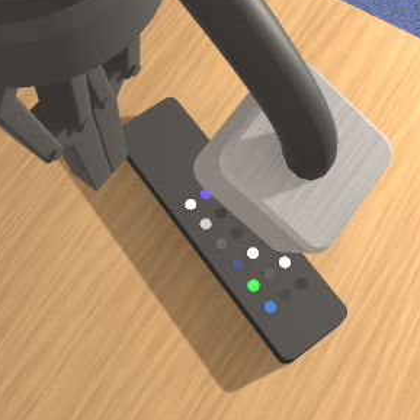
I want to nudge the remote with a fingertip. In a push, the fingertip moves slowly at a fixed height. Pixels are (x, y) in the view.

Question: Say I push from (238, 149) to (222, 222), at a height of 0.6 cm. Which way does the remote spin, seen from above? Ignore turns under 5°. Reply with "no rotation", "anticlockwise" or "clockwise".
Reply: anticlockwise
